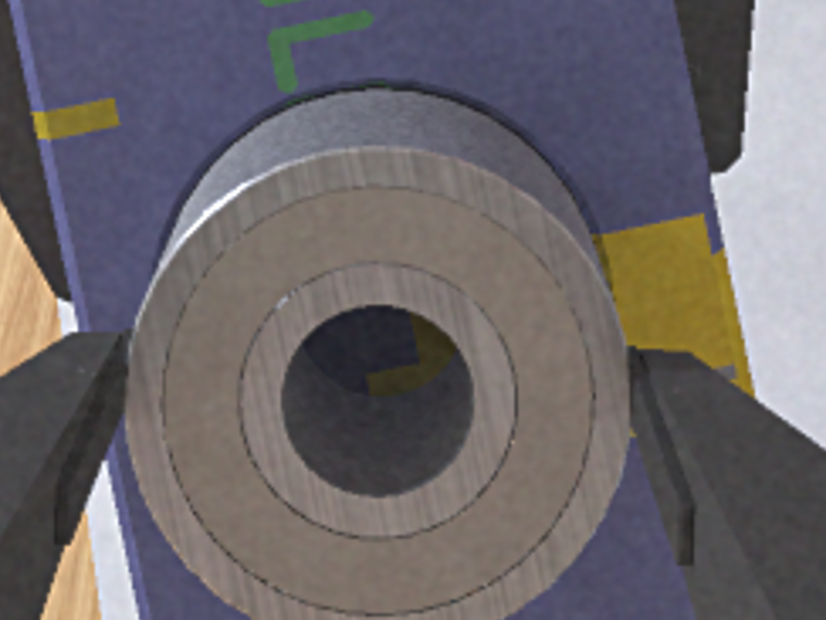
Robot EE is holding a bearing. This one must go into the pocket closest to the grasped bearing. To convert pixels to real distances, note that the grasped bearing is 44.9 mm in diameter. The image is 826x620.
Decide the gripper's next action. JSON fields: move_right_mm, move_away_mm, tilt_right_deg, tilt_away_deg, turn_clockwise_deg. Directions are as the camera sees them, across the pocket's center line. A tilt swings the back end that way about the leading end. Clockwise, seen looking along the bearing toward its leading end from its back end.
{"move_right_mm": 0.0, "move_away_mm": 0.0, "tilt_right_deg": 0, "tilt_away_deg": 0, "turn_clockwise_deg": 0}
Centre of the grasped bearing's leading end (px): x=380, y=312
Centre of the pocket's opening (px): x=380, y=311
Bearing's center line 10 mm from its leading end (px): x=379, y=353
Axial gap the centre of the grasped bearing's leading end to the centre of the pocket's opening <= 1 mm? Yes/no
Yes
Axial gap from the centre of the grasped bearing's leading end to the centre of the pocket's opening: 0.3 mm
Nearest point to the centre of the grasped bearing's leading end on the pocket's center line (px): x=380, y=312
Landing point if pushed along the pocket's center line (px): x=380, y=311
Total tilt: 0 degrees
